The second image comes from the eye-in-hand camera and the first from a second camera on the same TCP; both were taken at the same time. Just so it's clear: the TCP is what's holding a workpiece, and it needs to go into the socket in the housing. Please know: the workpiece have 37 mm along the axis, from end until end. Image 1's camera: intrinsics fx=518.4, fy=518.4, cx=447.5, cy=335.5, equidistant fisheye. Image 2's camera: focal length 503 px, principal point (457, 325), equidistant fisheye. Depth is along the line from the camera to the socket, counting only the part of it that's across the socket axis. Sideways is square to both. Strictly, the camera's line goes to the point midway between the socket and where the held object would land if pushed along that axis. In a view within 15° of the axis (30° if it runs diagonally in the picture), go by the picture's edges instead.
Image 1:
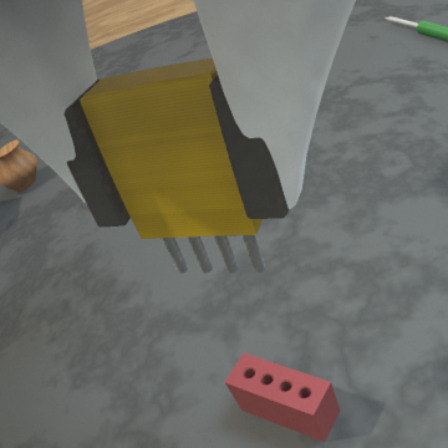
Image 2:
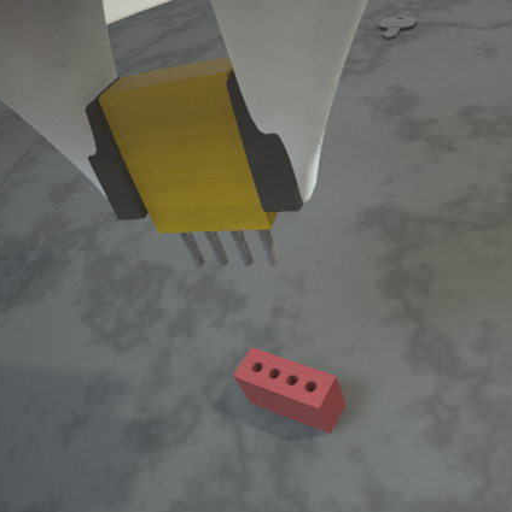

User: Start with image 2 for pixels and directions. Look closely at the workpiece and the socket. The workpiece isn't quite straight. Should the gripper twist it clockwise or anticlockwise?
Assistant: clockwise
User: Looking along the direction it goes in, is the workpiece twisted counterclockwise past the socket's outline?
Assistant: Yes.
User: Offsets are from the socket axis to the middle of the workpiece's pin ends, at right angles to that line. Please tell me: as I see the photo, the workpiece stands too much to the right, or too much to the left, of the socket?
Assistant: Too much to the right
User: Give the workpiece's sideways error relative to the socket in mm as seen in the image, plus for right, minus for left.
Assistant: +1.0 mm
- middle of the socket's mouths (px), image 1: (276, 382)
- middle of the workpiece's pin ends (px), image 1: (220, 268)
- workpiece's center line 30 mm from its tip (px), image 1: (163, 119)
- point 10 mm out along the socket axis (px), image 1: (264, 357)
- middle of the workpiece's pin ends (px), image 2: (235, 262)
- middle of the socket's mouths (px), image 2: (282, 376)
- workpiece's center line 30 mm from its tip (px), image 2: (180, 117)
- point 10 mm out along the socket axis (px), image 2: (270, 352)
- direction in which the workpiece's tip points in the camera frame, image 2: [-0.01, 0.61, 0.79]
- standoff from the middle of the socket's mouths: 37.2 mm
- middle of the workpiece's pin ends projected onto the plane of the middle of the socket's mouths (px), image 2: (286, 374)
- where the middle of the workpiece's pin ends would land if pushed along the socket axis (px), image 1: (272, 384)
